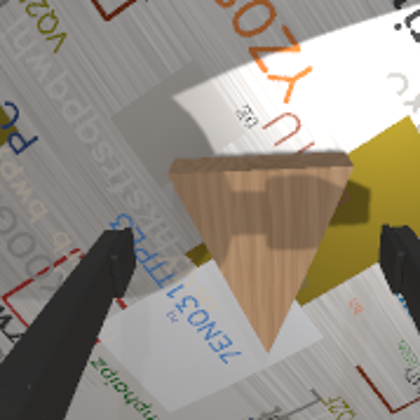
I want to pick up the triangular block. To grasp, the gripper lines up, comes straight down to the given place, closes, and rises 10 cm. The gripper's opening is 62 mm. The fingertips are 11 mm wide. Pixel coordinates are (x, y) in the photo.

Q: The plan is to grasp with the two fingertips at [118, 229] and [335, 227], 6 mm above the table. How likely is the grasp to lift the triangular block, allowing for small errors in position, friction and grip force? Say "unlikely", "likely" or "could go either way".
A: likely
